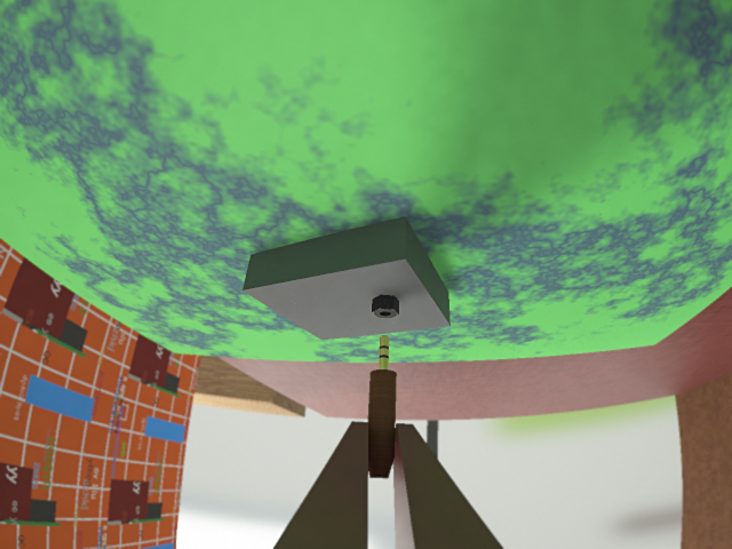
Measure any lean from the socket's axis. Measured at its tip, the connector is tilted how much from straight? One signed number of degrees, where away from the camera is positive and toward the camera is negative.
+3°

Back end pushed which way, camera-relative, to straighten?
Away from the camera.
